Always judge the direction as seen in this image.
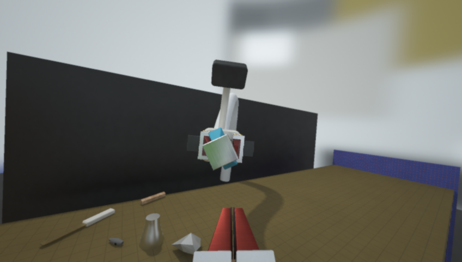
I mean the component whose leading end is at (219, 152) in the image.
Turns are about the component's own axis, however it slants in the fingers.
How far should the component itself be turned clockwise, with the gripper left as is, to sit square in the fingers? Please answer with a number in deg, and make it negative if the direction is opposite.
30

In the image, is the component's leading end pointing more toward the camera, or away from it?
Toward
